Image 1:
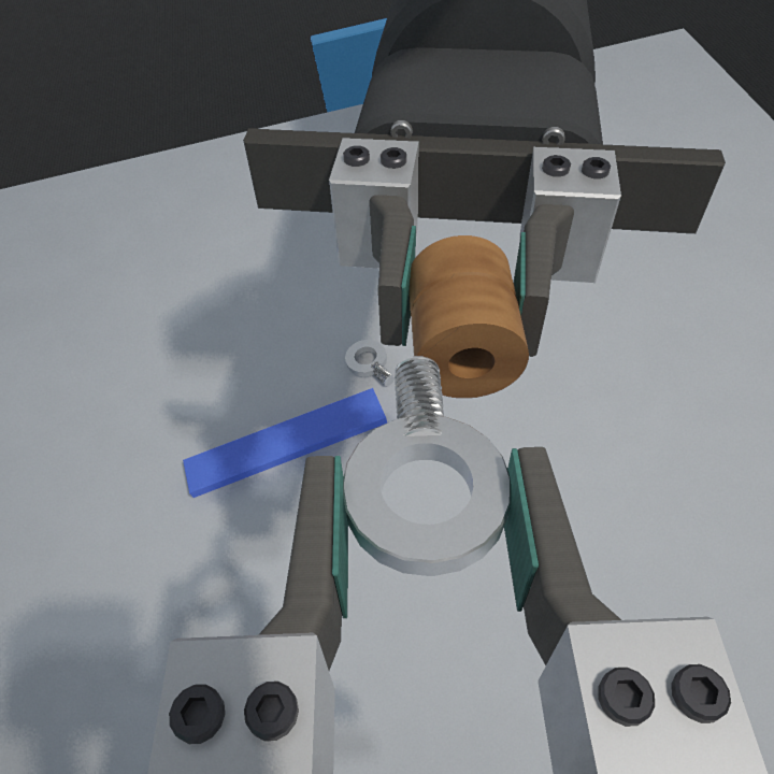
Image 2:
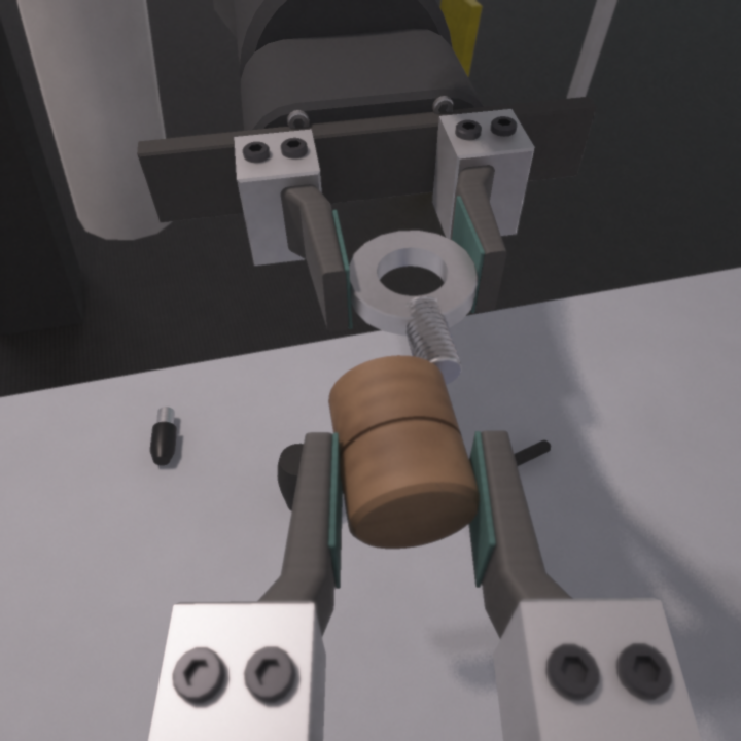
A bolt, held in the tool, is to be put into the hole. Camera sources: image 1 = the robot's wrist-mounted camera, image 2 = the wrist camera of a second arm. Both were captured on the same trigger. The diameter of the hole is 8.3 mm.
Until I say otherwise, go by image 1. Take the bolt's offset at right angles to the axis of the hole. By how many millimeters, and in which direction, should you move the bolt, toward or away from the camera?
2.2 mm away from the camera

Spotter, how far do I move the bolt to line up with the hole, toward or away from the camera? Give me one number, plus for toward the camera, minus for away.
-2.2 mm

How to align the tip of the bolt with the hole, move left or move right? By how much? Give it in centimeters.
right, 0.97 cm

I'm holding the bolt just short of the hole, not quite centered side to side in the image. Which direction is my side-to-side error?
Leftward.
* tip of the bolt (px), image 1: (416, 369)
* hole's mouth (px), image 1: (471, 363)
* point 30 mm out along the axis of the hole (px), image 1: (493, 515)
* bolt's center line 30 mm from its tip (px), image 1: (429, 526)
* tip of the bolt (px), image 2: (440, 373)
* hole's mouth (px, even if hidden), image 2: (386, 393)
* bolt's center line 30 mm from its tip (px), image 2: (405, 259)
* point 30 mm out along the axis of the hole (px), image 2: (359, 275)
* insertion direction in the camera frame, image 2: [0.17, 0.77, -0.62]
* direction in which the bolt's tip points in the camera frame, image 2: [0.17, 0.77, -0.62]
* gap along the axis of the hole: 0.19 cm
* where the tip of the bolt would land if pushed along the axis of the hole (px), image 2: (443, 382)
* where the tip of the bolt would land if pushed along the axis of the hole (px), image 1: (416, 361)
